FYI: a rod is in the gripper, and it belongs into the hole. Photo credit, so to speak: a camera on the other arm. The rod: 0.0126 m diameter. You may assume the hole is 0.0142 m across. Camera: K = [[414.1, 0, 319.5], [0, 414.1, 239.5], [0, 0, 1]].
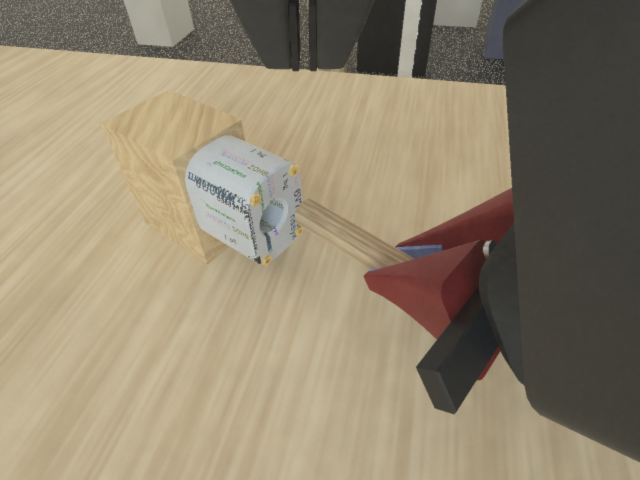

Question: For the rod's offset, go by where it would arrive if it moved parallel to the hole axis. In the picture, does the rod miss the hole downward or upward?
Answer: It misses upward in the picture.
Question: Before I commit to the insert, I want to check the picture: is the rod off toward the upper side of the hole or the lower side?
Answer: It's off toward the upper side in the picture.
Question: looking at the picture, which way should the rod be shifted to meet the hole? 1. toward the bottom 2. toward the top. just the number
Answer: 1
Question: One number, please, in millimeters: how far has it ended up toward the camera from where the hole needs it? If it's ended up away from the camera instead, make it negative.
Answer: -18.4 mm
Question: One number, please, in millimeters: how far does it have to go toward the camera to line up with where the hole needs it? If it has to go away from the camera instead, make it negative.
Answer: +18.4 mm
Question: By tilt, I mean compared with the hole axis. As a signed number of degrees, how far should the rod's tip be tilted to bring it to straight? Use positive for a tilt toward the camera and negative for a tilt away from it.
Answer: +6°
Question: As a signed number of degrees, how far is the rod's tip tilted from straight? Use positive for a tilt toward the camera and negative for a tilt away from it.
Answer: -6°
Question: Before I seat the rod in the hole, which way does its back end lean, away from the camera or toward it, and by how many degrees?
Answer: Toward the camera, by 6 degrees.
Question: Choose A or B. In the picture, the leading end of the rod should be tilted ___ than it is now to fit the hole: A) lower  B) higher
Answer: A
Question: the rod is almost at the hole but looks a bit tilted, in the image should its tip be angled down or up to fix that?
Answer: its tip should be angled down.
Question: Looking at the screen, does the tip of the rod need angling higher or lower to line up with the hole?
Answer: Lower
